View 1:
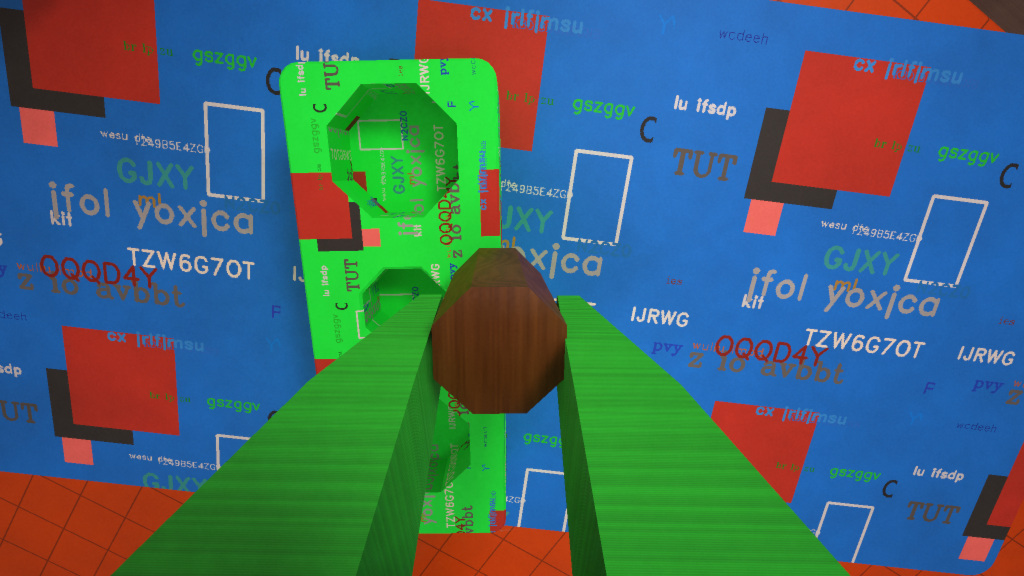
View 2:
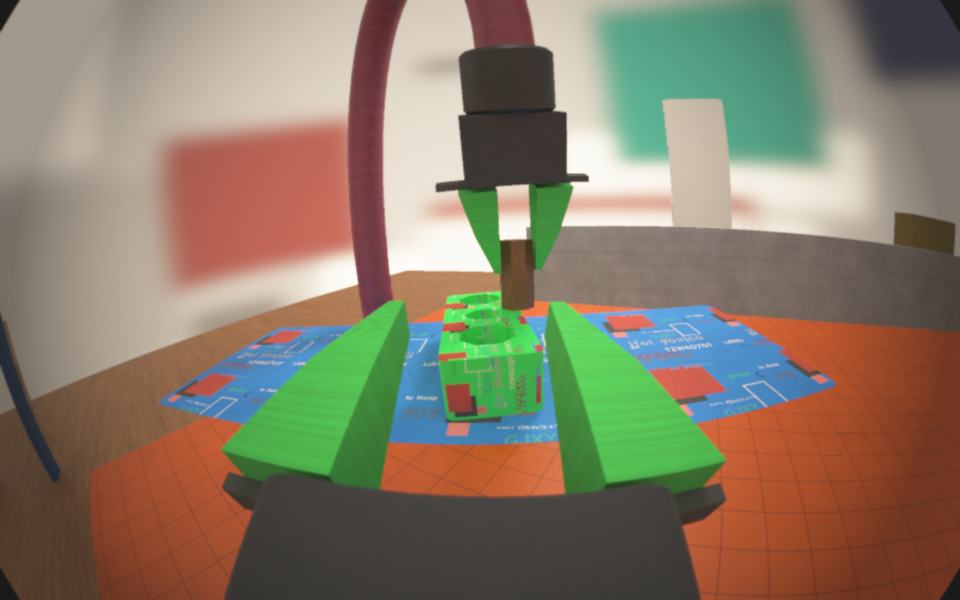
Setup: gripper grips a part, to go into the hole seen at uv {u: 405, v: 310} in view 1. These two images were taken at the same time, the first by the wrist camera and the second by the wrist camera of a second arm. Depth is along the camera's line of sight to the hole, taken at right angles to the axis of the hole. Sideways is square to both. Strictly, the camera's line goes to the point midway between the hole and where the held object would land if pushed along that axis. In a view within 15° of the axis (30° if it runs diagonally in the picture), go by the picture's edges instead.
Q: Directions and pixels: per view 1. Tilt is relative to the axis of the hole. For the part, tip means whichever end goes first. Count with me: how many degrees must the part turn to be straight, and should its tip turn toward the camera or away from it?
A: 2 degrees, toward the camera.
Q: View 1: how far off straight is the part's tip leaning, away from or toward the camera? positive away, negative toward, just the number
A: +2°
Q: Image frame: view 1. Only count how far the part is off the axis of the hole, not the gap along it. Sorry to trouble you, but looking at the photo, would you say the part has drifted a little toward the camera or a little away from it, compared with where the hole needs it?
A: toward
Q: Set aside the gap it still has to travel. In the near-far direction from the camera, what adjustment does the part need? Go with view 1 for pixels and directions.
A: Move it farther from the camera.
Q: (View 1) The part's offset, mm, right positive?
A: 28.0 mm
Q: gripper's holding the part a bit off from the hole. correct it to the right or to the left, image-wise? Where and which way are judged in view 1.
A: to the left
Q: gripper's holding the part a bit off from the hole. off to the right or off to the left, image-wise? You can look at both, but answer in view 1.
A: to the right
